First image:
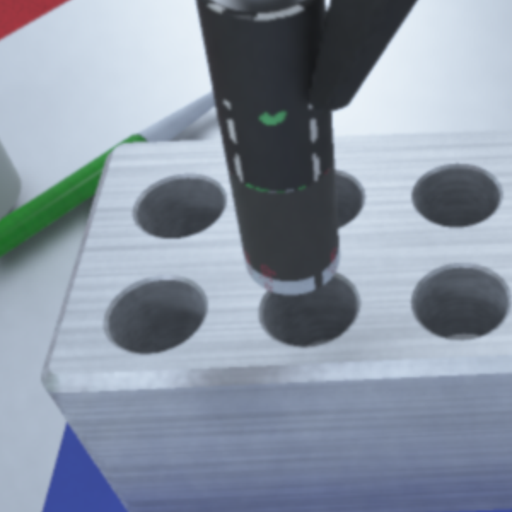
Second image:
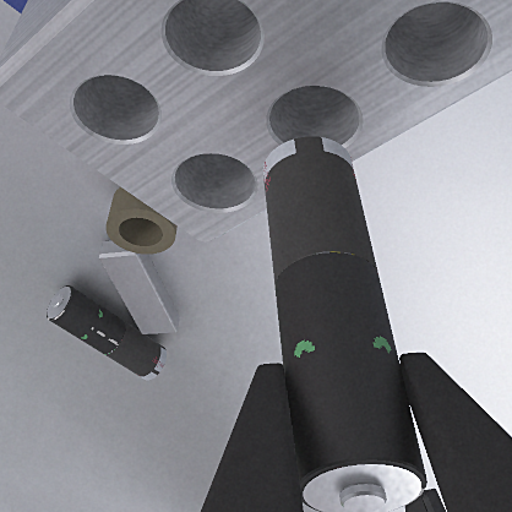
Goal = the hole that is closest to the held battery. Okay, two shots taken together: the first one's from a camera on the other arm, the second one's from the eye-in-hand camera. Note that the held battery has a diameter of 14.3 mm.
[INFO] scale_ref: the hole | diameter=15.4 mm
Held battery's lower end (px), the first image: (293, 258)
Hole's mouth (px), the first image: (309, 306)
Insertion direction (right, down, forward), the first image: [0.00, 0.62, 0.78]
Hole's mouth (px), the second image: (314, 122)
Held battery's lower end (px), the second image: (307, 167)
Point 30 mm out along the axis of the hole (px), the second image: (316, 265)
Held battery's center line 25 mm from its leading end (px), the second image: (329, 298)
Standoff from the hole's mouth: 1.08 cm
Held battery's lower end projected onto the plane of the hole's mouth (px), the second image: (307, 121)
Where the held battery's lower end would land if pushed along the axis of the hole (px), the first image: (304, 303)
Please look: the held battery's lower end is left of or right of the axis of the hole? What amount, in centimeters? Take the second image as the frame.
0.12 cm left
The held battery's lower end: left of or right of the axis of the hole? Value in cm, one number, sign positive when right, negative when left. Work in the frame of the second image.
-0.12
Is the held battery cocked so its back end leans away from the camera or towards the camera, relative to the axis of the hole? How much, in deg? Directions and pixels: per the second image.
1 deg towards
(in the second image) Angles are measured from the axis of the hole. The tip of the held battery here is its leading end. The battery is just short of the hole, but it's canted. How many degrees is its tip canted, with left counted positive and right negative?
+7°
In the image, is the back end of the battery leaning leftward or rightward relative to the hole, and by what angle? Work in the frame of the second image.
Rightward, 7°
